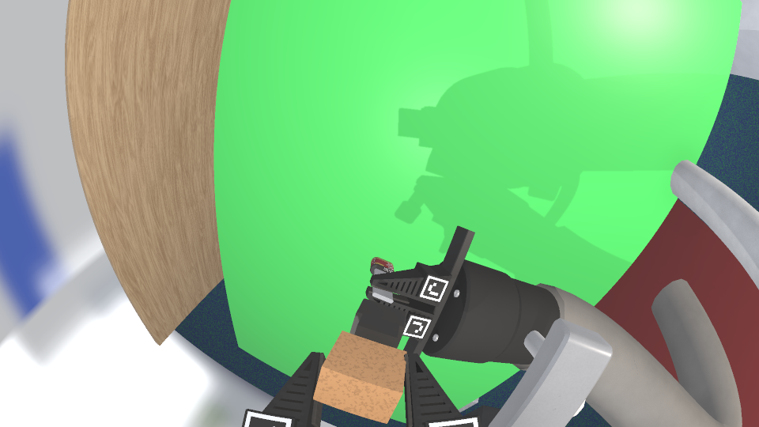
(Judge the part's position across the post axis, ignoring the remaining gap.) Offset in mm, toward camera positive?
-2 mm
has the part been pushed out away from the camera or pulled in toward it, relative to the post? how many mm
pushed out away from the camera, 2 mm
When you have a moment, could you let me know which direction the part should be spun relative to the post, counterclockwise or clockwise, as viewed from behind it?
Clockwise
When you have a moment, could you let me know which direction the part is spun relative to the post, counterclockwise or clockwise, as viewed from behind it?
Counterclockwise
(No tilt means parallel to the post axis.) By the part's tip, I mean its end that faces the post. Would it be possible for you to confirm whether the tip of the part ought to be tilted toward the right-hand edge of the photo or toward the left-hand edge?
It ought to be tilted toward the left-hand edge.
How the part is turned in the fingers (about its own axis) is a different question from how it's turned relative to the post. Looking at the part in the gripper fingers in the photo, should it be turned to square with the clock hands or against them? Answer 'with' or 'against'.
against
